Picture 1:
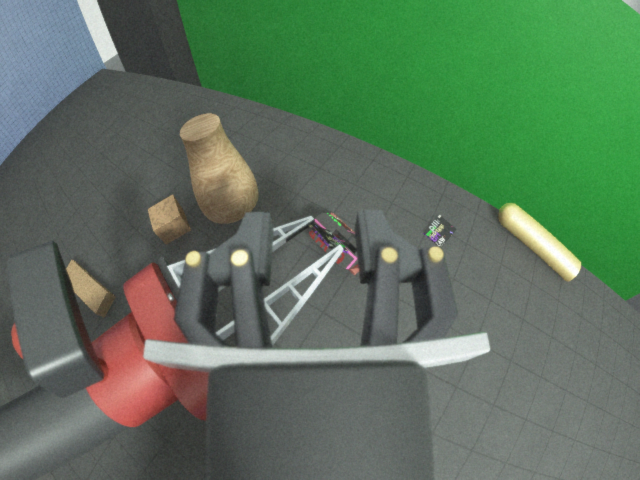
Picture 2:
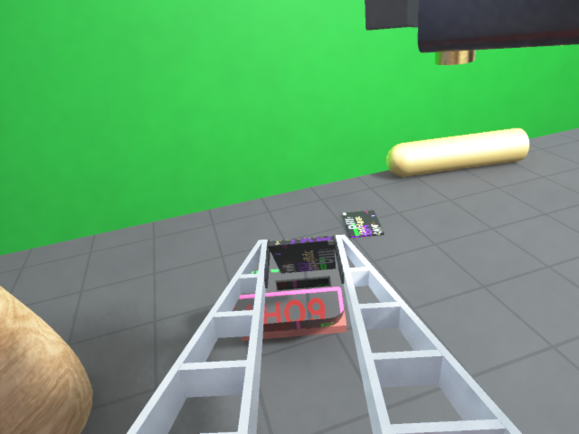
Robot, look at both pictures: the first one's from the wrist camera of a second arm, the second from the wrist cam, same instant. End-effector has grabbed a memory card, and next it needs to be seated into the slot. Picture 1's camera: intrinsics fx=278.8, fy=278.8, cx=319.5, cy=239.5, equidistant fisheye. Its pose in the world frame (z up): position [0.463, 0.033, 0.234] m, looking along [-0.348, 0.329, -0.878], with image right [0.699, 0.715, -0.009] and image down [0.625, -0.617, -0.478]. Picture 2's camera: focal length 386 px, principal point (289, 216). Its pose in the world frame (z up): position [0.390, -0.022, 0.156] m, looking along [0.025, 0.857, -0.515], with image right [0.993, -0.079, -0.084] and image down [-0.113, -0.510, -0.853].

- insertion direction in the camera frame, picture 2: [0.05, 0.45, 0.89]
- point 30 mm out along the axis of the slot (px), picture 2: (300, 262)

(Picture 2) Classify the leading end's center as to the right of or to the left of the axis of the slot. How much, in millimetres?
3.0 mm right

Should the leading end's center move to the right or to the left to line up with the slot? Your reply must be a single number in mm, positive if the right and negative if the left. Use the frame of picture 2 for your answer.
-3.0
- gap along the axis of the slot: 21.2 mm
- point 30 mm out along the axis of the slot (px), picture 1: (331, 237)
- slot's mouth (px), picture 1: (344, 241)
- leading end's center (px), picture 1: (337, 241)

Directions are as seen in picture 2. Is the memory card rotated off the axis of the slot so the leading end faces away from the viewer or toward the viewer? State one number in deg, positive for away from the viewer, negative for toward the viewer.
0
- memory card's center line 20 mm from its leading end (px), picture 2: (303, 252)
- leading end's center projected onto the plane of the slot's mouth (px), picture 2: (308, 283)
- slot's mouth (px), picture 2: (302, 283)
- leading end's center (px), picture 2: (308, 269)
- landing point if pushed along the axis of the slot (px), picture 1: (346, 243)

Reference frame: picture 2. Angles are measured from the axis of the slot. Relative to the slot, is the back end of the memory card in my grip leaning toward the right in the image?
No

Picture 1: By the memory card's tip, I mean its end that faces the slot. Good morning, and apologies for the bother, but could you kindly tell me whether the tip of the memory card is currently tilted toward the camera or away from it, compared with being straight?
Toward

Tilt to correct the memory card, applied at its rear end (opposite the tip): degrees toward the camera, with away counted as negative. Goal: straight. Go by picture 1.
4°

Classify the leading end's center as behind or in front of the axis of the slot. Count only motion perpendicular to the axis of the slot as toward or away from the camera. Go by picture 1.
in front

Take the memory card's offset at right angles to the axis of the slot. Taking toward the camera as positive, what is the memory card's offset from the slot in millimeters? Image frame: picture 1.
2.6 mm
